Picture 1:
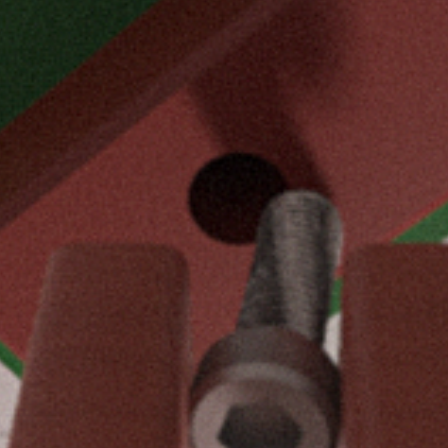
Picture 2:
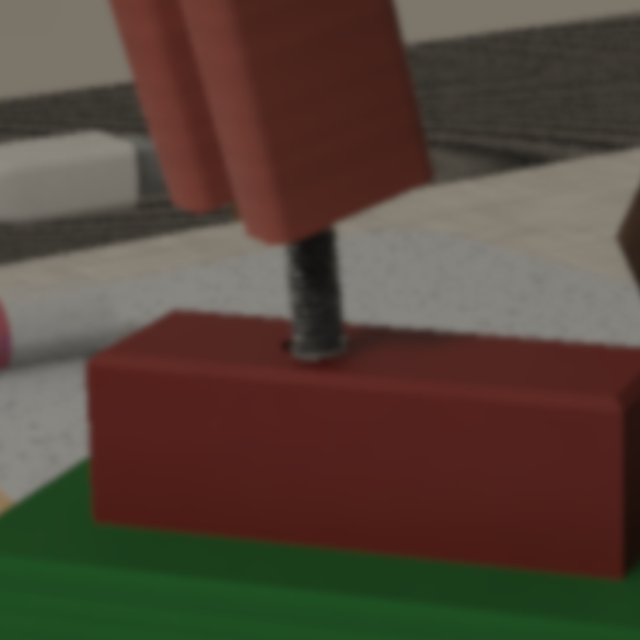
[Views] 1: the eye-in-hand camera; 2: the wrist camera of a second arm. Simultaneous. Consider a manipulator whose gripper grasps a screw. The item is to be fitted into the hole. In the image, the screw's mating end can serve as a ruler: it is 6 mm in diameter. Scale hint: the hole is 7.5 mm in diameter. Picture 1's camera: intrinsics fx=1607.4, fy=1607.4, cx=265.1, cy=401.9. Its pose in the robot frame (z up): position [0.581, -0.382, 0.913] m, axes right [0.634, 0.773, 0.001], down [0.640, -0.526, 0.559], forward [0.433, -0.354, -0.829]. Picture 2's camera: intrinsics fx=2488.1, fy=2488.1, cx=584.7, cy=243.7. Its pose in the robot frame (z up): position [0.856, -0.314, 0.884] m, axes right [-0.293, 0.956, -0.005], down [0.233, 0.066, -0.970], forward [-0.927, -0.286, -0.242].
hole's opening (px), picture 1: x=239, y=199
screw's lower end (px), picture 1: x=302, y=225
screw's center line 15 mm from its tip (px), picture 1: x=280, y=335
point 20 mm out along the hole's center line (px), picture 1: x=235, y=348
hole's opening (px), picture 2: x=316, y=344
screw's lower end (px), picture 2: x=320, y=353
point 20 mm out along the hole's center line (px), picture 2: x=310, y=161
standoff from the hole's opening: 0.5 mm
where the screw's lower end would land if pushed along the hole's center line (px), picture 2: x=320, y=357
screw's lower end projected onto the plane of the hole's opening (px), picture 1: x=302, y=222
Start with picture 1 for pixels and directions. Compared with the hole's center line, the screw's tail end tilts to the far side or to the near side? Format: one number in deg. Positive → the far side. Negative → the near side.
0
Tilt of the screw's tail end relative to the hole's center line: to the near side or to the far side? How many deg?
0 deg
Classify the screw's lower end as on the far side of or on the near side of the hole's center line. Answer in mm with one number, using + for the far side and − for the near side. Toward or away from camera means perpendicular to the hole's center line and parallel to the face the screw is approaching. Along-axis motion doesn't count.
1.9
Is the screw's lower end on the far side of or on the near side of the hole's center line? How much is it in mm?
1.9 mm to the far side
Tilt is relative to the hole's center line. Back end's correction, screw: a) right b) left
a
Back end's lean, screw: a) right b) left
b
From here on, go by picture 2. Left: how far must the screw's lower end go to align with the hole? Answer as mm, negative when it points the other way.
0.4
